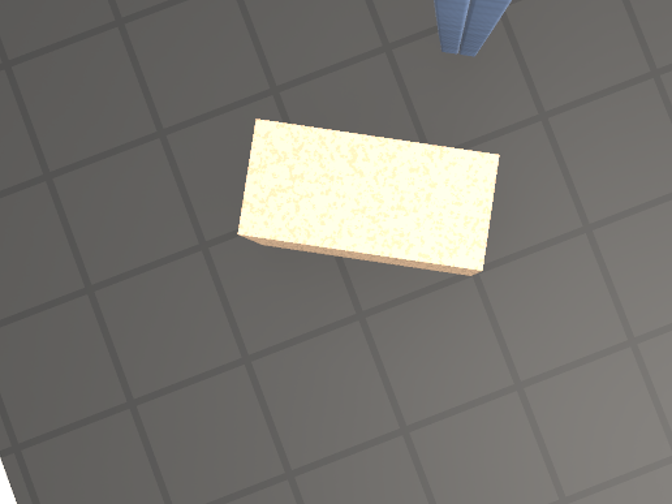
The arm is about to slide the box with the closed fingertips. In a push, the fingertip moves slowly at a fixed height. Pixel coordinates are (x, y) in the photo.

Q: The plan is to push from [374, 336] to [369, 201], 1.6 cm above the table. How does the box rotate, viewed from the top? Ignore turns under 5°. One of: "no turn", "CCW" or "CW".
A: no turn
